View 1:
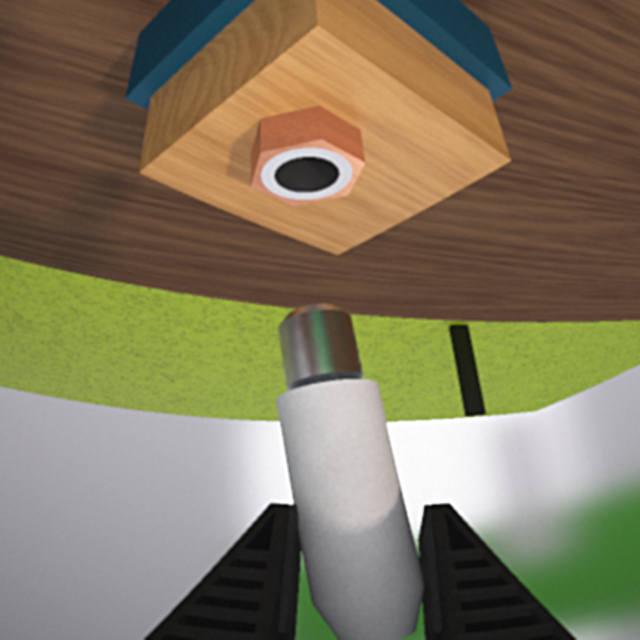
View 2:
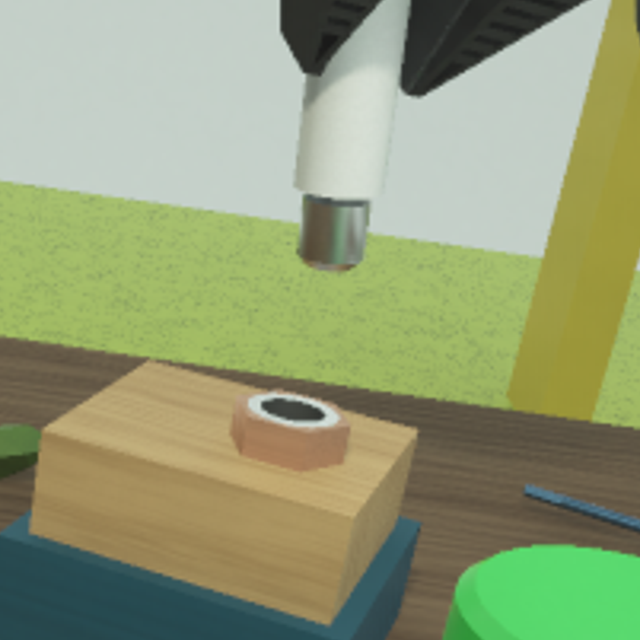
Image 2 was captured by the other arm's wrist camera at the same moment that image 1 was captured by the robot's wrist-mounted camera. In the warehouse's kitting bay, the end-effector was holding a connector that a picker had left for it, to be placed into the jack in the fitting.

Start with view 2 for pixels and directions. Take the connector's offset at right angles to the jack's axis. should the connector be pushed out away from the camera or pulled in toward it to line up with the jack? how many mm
pushed out away from the camera, 0.7 mm
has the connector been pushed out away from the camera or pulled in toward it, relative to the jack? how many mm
pulled in toward the camera, 0.7 mm
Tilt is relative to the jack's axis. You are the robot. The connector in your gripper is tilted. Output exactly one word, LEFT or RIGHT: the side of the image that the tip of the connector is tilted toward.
RIGHT
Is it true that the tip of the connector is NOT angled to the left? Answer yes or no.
yes
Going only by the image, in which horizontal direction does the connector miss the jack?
Rightward
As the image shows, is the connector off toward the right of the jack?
Yes
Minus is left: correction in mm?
-1.2 mm
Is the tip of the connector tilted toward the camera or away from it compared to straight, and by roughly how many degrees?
Away from the camera, 3°
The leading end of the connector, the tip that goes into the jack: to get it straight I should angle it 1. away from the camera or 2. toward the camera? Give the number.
2
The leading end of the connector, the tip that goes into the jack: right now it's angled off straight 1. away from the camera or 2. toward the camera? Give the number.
1
